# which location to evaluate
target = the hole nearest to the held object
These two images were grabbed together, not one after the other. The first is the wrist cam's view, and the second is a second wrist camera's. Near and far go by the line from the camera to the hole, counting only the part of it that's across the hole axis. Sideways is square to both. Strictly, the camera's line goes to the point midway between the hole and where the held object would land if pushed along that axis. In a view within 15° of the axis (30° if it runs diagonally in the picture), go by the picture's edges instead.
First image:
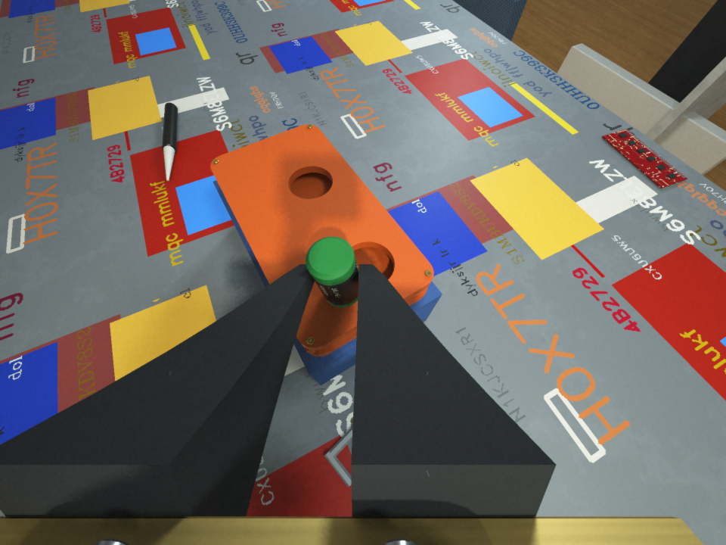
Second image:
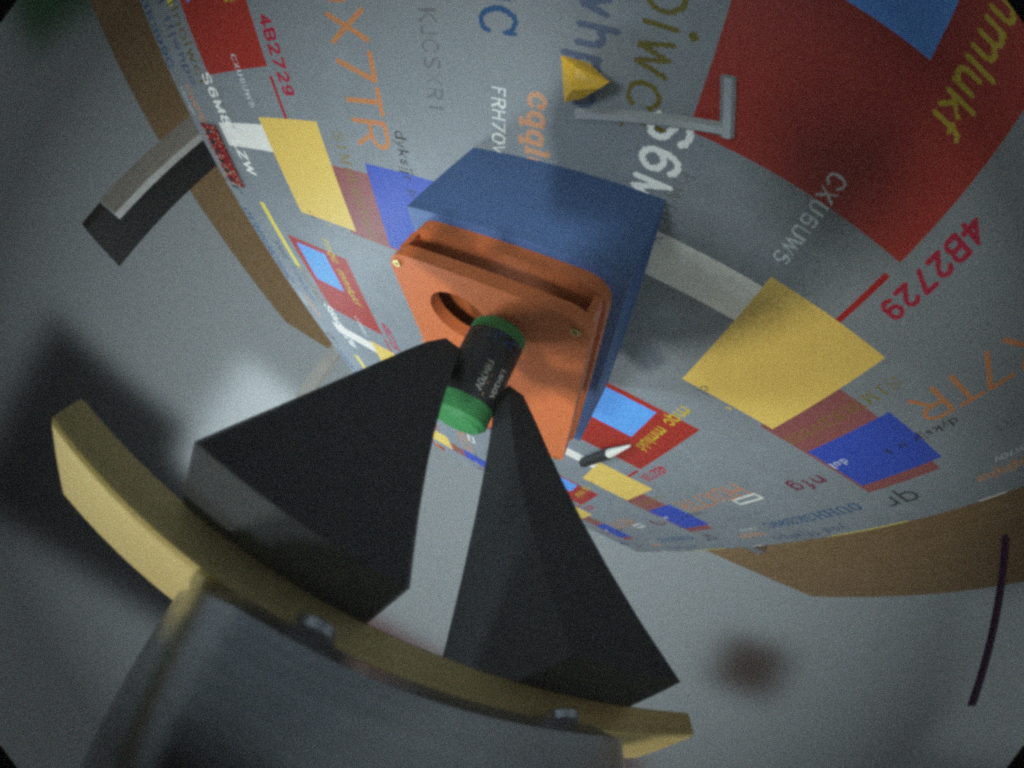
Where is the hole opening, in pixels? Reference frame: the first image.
[368, 263]
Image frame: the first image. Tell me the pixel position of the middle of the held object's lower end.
[343, 290]
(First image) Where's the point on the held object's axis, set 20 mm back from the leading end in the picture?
[337, 275]
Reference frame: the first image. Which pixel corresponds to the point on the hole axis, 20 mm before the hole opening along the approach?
[369, 245]
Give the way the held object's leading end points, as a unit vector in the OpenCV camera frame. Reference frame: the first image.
[0.10, 0.41, 0.91]
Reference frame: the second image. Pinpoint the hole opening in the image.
[460, 317]
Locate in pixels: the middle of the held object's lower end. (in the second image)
[501, 329]
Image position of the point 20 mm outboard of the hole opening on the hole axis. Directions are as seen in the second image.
[434, 353]
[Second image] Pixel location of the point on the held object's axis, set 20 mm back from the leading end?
[479, 373]
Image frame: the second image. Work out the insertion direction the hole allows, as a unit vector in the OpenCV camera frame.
[0.48, -0.80, 0.36]
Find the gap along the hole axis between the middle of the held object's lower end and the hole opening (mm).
3
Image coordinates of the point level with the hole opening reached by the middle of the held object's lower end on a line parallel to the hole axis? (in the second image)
[504, 324]
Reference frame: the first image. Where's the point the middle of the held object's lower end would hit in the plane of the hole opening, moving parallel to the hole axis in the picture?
[343, 292]
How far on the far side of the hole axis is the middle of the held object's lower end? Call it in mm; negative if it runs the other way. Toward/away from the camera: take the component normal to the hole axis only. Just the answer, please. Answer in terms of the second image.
-18
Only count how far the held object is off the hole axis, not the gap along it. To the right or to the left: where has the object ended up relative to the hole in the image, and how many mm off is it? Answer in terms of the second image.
To the right, 16 mm
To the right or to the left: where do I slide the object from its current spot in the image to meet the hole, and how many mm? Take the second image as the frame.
To the left, 16 mm
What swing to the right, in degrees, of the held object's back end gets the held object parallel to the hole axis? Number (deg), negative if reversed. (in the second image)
-6
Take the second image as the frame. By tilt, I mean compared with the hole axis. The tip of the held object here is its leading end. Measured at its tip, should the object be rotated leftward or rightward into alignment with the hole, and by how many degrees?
Rightward, 6°
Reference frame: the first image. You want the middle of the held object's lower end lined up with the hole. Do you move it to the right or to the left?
right
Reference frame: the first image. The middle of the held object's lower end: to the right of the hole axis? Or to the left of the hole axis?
left
